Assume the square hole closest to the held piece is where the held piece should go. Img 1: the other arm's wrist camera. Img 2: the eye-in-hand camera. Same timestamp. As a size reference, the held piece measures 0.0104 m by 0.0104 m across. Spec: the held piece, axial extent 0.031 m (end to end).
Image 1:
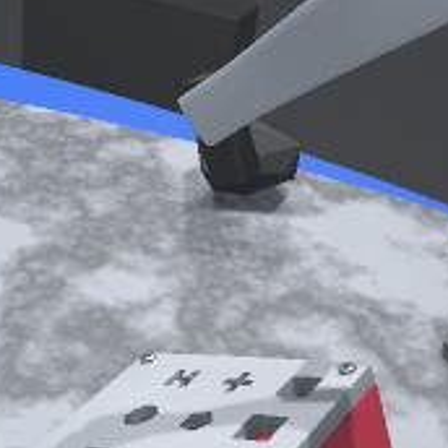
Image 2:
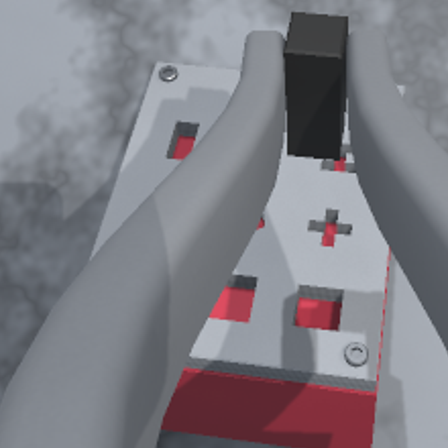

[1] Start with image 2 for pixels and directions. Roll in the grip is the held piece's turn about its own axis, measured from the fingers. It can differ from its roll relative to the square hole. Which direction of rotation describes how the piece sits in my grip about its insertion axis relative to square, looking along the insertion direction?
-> Clockwise
